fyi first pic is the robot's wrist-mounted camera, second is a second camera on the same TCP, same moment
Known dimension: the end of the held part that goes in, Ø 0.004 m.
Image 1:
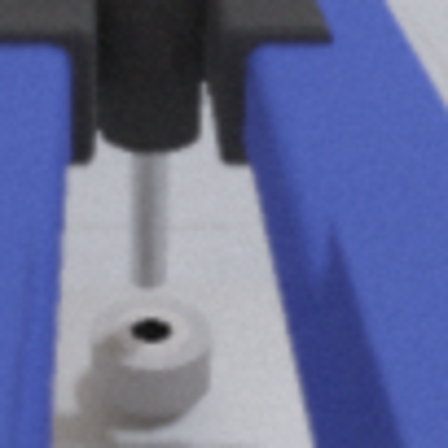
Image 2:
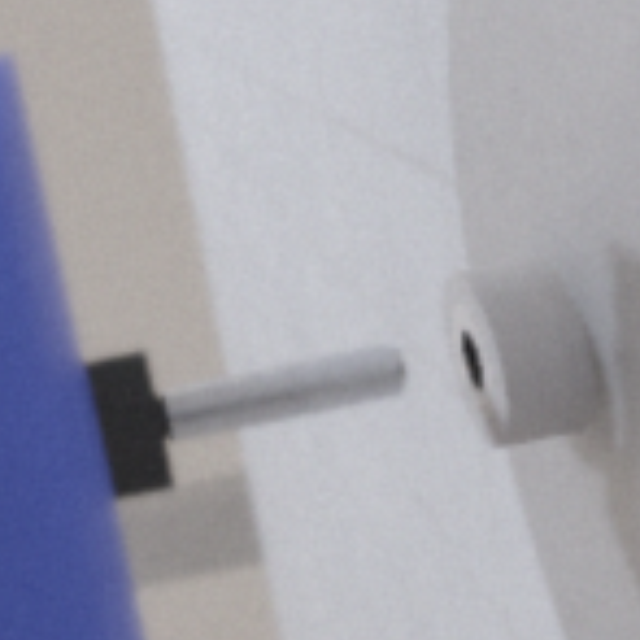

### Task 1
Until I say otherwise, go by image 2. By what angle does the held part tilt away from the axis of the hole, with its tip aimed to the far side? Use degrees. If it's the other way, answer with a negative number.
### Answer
0

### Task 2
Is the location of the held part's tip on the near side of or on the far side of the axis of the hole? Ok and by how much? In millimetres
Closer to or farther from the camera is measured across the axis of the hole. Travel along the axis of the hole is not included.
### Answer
2.0 mm to the far side

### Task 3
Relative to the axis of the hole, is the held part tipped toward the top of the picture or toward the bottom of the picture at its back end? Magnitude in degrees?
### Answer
0°

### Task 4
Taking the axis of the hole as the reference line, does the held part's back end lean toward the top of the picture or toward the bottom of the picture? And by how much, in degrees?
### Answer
0°

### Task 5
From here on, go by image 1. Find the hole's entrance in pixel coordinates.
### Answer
(151, 330)

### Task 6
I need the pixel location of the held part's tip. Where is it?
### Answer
(148, 282)

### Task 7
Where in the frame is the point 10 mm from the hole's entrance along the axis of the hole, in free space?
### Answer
(152, 249)

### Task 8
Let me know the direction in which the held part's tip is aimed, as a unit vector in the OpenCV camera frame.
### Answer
[0.01, 0.92, 0.39]

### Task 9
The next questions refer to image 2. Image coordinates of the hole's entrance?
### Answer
(472, 359)

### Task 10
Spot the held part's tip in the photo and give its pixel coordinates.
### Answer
(401, 367)

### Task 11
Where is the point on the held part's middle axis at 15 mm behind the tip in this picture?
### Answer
(200, 409)

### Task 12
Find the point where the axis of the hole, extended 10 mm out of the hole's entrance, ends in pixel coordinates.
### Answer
(334, 388)

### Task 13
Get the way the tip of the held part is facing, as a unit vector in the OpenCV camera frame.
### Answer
[0.98, -0.21, -0.04]

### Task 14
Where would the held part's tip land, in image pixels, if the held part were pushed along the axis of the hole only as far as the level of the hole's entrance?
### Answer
(464, 354)

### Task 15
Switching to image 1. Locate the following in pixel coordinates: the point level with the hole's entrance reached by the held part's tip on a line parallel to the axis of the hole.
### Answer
(147, 319)
